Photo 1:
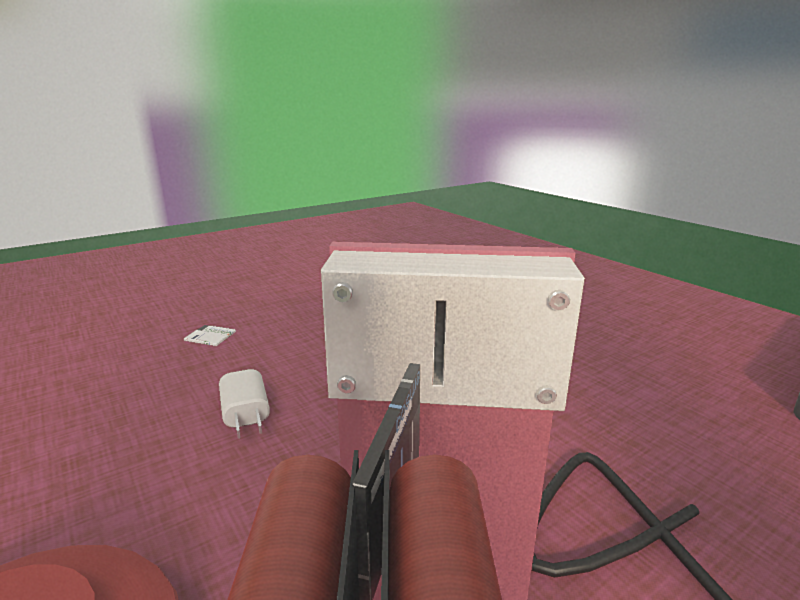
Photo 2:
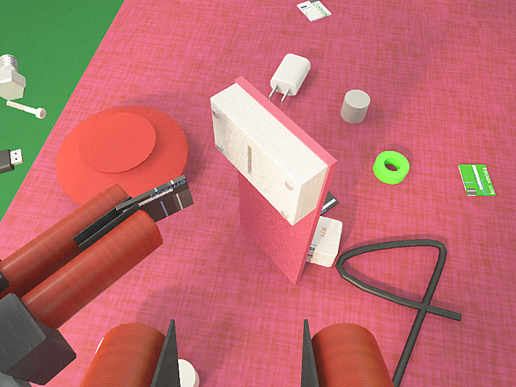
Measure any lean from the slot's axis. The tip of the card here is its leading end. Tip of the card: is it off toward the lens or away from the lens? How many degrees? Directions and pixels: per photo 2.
Toward the lens, 7°
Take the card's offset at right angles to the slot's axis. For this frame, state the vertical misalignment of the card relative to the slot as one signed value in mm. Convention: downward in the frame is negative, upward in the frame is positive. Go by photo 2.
+4.5 mm
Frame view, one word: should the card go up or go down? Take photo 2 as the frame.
down
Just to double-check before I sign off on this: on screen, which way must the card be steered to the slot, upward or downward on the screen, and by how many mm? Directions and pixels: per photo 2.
Downward, 4.5 mm
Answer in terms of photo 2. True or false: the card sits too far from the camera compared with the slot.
True
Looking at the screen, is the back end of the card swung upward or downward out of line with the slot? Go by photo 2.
upward
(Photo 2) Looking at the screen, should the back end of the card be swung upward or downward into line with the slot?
downward
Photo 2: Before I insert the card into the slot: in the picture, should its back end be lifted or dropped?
Dropped
